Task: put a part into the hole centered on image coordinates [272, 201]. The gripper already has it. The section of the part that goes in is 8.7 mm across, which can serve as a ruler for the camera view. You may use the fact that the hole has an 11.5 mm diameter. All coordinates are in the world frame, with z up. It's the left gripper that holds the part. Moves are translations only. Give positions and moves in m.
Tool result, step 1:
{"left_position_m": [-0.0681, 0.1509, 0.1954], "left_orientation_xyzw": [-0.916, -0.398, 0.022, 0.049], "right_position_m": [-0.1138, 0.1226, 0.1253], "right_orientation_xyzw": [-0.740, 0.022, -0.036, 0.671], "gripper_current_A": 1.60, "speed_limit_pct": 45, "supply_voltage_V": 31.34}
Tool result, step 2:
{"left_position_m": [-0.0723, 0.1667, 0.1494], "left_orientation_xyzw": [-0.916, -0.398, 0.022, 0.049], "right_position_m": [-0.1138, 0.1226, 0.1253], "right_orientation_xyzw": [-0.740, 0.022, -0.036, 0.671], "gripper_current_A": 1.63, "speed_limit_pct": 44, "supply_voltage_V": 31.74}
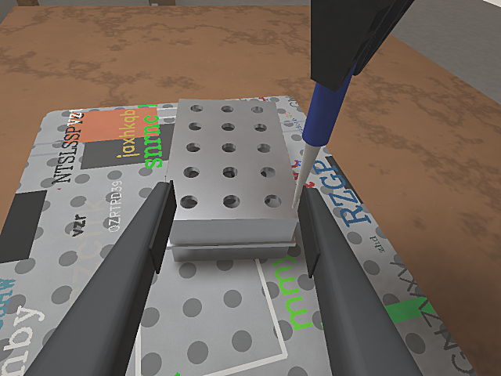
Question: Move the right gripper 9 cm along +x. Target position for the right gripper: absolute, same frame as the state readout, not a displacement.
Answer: [-0.0238, 0.1226, 0.1253]
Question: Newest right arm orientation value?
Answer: [-0.740, 0.022, -0.036, 0.671]
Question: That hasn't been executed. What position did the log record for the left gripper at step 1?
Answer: [-0.0681, 0.1509, 0.1954]
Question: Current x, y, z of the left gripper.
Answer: [-0.0723, 0.1667, 0.1494]
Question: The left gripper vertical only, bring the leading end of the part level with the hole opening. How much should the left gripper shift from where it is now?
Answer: [0.0000, 0.0000, -0.0074]
